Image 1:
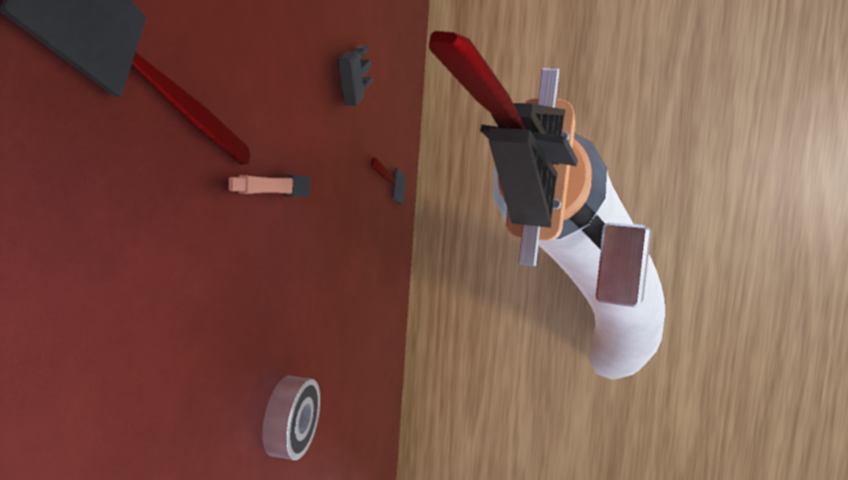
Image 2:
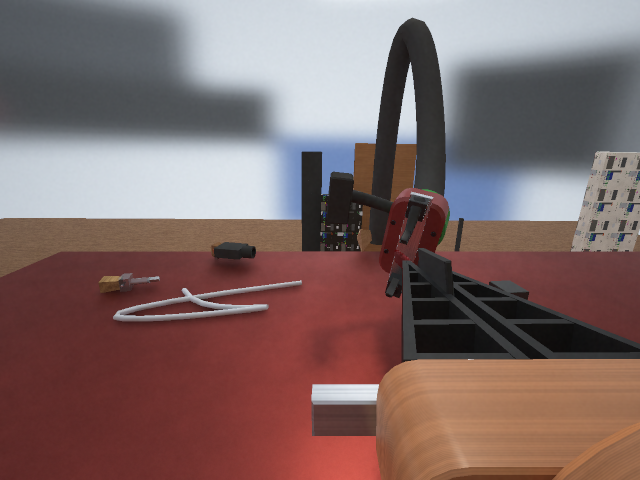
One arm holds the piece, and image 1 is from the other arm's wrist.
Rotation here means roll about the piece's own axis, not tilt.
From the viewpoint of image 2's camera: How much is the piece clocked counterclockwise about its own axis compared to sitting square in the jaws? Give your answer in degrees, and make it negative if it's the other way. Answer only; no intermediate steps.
+6
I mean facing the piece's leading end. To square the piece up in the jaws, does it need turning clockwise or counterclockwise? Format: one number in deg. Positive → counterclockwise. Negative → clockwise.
+6
